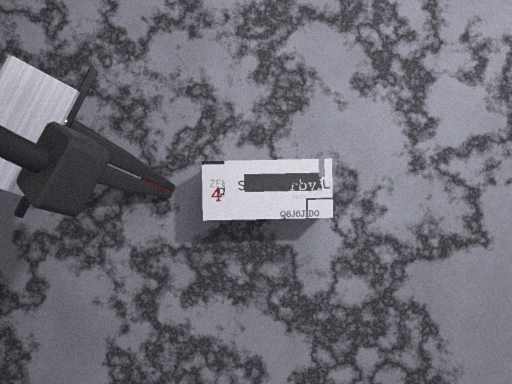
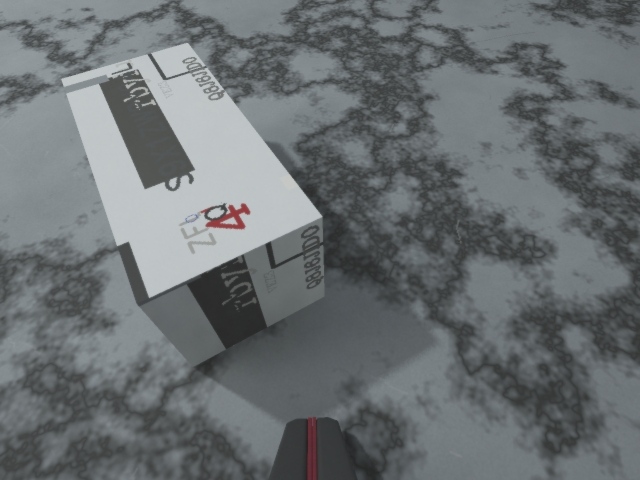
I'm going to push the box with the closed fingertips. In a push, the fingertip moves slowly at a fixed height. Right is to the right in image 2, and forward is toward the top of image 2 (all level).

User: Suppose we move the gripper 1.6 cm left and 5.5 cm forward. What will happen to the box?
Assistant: It slides, and turns counterclockwise by about 5° (seen from above).

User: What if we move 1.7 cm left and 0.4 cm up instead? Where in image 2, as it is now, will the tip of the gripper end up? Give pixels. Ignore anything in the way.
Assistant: [247, 419]
